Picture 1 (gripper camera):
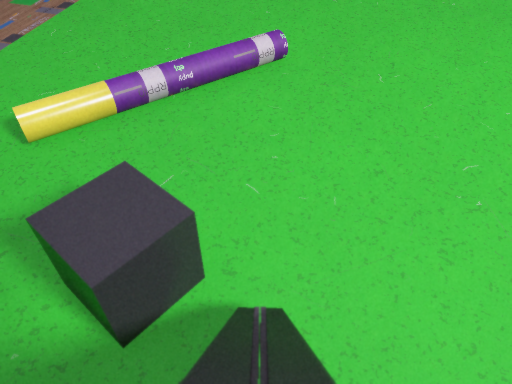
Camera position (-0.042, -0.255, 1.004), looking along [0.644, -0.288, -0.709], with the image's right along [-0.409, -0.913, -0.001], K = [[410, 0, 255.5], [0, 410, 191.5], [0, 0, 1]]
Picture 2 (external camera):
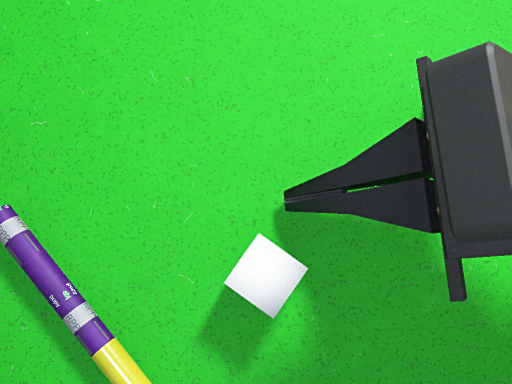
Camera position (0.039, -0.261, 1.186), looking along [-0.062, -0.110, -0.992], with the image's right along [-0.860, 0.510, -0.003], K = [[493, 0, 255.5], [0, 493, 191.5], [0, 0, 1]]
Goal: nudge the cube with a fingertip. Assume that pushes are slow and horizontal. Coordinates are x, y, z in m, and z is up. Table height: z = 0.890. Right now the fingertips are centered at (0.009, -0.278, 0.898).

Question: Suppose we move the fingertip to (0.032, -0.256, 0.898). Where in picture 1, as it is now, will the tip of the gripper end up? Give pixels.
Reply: (160, 280)

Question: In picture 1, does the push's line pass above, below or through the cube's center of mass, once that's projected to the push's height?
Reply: Through it

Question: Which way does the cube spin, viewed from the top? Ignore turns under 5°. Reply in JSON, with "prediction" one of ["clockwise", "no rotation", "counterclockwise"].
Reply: {"prediction": "no rotation"}

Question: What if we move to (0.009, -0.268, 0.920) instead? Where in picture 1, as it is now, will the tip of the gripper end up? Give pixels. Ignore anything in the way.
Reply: (220, 290)

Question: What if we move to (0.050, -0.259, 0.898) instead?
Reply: (153, 236)

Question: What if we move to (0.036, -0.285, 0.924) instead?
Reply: (241, 182)

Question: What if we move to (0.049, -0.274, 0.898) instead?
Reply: (199, 223)
